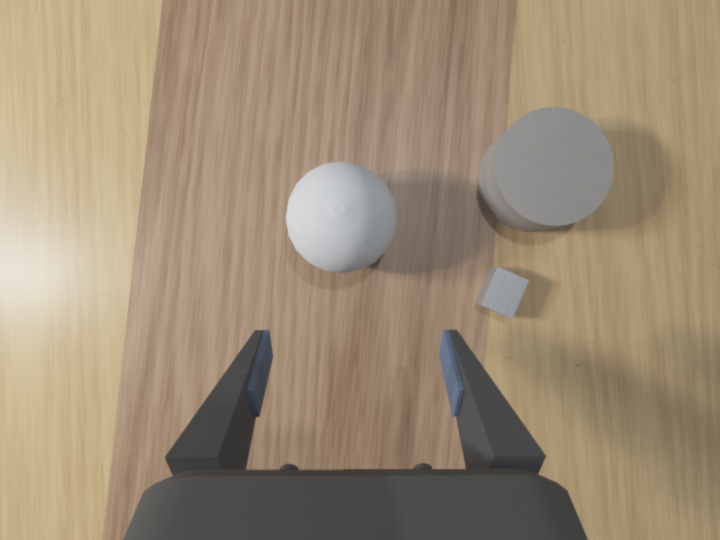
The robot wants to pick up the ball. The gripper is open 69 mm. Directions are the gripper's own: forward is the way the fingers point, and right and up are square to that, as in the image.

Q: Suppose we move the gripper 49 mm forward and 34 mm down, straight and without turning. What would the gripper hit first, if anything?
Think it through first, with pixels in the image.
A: Path of the gripper's tip: [356, 342] to [356, 326]
Height above the table: 86 mm to 26 mm
Nothing is in the way.
Answer: Nothing

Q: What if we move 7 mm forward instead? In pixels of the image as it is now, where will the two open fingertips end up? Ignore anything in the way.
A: [274, 331] and [437, 330]

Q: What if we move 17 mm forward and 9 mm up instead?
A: [275, 298] and [436, 298]

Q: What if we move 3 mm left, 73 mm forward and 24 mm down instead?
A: [291, 286] and [409, 286]

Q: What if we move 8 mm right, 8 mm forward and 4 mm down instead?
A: [295, 336] and [456, 336]

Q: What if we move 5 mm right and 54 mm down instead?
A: [293, 426] and [437, 425]

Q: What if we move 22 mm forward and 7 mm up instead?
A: [278, 297] and [433, 297]

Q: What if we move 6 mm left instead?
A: [257, 342] and [426, 342]

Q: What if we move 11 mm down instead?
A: [274, 361] and [437, 361]
